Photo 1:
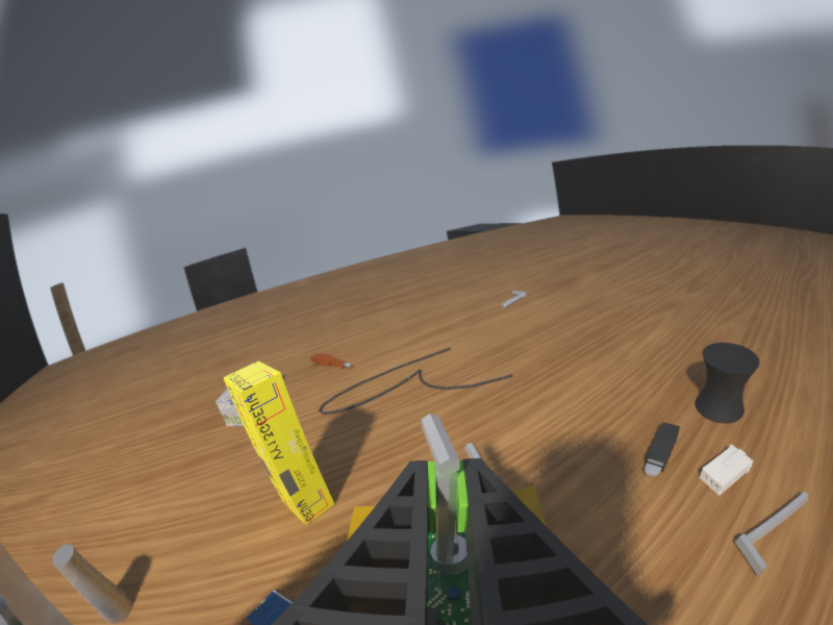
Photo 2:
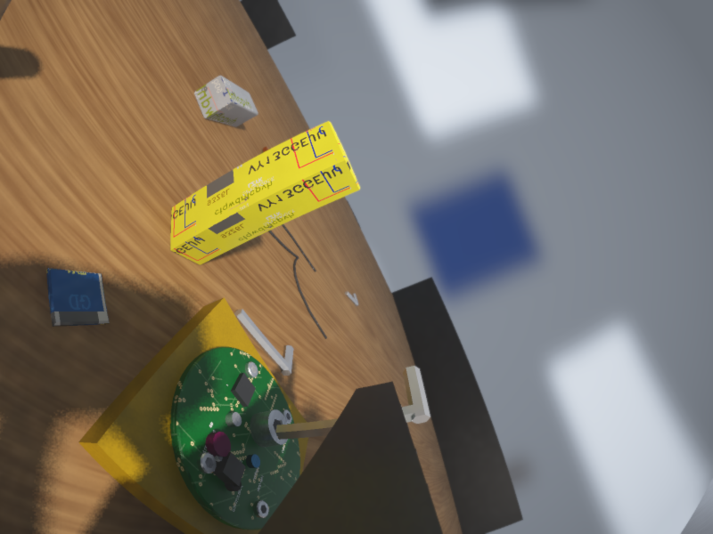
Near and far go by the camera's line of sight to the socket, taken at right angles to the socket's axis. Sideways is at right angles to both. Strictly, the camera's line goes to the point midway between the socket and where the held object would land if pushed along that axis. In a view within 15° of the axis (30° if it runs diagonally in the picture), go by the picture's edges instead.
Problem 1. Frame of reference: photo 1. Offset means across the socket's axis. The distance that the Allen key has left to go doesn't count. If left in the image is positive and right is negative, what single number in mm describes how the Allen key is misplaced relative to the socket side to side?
+2.4 mm
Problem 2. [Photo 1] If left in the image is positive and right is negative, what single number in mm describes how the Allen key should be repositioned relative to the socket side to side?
-2.4 mm
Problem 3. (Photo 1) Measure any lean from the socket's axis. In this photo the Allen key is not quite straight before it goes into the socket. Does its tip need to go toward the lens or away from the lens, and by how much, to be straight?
Toward the lens, 1.6°
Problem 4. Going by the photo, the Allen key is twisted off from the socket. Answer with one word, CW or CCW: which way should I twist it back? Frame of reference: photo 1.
CW
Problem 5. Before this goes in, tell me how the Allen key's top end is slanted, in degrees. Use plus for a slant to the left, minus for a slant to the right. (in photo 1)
-7.1°
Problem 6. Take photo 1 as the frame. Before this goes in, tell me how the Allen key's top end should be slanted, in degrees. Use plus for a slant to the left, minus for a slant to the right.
+7.1°
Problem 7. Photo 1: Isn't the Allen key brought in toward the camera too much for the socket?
Yes
